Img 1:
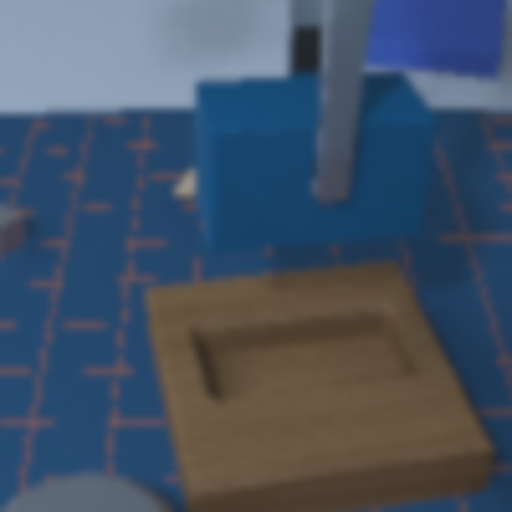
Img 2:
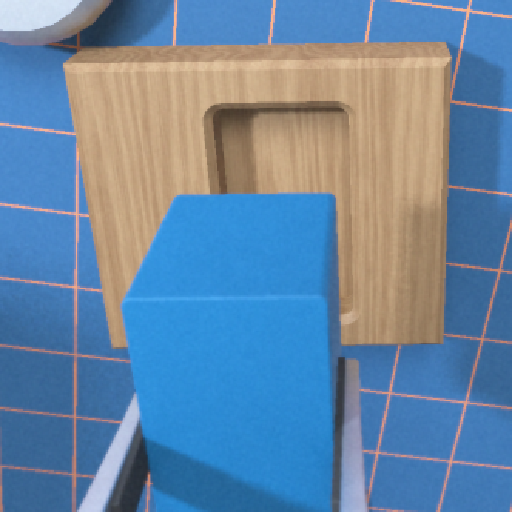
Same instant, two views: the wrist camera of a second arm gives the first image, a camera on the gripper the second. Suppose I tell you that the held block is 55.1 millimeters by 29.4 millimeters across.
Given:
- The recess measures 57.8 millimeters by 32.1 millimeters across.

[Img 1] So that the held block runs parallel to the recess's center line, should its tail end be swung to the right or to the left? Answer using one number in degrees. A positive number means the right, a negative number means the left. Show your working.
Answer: Leading end at (306, 214)
30 mm back along its center line: (313, 110)
If it were straight, that would be at (310, 110)
The difference has a component of 2.6 px to the right
At about 4.1 px/mm, that's 2.6 / 4.1 = 0.6 mm
Its tail end leans asin(0.6 / 30) = 1° that way, so its leading end points to the left
Answer: -1

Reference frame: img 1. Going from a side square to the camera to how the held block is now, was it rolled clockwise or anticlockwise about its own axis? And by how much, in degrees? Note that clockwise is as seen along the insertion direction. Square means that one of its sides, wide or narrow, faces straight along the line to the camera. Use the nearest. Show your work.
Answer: Across its leading end, its midline runs from (200, 222) to (408, 207)
Square to the camera, that would run from (200, 208) to (412, 220)
So it's rolled about 15° anticlockwise
Answer: anticlockwise, 15°

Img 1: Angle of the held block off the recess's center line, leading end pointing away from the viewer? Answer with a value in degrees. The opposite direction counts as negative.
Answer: 0
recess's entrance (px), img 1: (305, 348)
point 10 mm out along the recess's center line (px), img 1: (306, 319)
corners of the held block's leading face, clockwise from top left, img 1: (192, 194), (392, 180), (425, 236), (210, 253)
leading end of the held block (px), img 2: (264, 319)
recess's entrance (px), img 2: (286, 221)
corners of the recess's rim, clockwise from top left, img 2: (210, 111), (348, 109), (353, 318), (230, 320)
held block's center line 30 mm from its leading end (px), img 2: (242, 432)
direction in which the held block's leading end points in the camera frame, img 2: [0.00, -0.41, 0.91]
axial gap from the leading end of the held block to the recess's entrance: 44.0 mm
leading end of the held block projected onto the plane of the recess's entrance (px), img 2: (285, 217)
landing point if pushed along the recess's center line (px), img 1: (302, 348)

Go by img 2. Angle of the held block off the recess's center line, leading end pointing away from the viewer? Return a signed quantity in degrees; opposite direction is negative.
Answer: -1

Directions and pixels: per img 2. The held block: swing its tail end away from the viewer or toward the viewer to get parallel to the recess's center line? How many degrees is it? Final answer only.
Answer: toward, 1°
